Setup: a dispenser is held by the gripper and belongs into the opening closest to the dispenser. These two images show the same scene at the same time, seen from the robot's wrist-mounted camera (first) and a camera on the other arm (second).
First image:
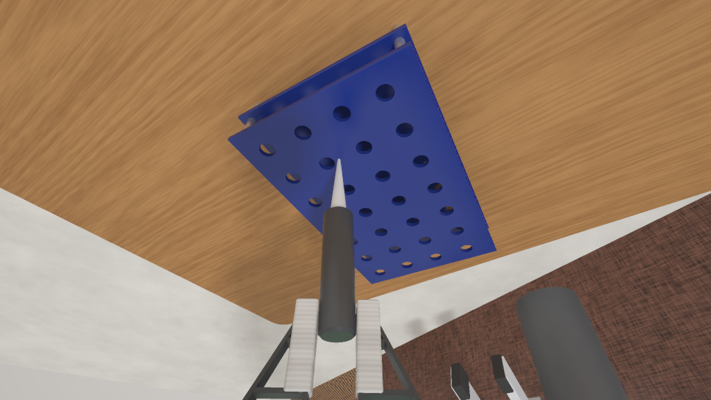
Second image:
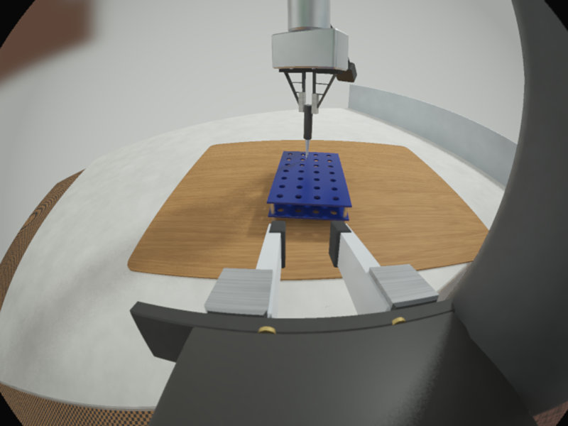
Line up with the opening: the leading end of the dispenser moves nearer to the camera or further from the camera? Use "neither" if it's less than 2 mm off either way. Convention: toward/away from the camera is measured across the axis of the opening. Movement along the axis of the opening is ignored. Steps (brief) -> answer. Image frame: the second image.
The second image: leading end at (306, 159), opening at (302, 159)
The first image: leading end at (339, 159), opening at (327, 163)
Let g be the gap along the axis, d the offset away from the second image's camera, and s the offset to the right in the second image
s ≈ 7.0 mm
In the second image it looks -0.2 mm out along the axis: 0.92 g + 0.4 d = -0.2
In the first image it looks -2.7 mm out along the axis: 0.65 g - 0.6 d - 0.47 s = -2.7
Solving: g = 0.1 mm, d = -0.8 mm
So: neither

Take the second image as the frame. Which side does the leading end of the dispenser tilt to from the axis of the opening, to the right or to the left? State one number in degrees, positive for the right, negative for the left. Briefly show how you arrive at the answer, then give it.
Leading end at (306, 159)
50 mm back along its center line: (307, 131)
If it were straight, that would be at (307, 130)
The difference has a component of 0.3 px to the right
At about 0.66 px/mm, that's 0.3 / 0.66 = 0.5 mm
Its tail end leans asin(0.5 / 50) = 1° that way, so its leading end points to the left
So: -1

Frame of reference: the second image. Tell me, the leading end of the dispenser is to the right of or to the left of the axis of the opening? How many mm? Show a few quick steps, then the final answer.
Leading end at (306, 159), opening at (302, 159)
Gap along the axis ≈ 0.2 mm
Pushed straight in, it lands at (306, 159)
Its miss has a component of 4.3 px to the right
Scale that way ≈ 0.61 px/mm
Offset = 4.3 / 0.61 = 7.0 mm
So: 7.0 mm right

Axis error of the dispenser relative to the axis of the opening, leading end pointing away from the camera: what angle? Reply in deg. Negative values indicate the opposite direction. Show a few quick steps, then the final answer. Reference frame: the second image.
If it were straight, the dispenser would be seen about 67° from end-on
It's seen about 63° from end-on
Its tail end leans 67 - 63 = 4° nearer to the camera, so its leading end points further from the camera
So: 4
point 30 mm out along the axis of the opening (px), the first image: (322, 204)
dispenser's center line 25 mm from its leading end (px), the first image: (338, 194)
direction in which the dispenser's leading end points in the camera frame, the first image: [-0.03, -0.75, 0.66]
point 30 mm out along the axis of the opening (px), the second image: (302, 142)
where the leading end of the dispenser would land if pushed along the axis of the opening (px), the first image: (339, 159)

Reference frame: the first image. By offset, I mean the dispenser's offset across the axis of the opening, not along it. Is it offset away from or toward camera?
Toward

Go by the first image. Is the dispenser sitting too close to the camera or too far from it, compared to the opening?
Too close

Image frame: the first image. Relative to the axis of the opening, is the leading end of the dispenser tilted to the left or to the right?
left
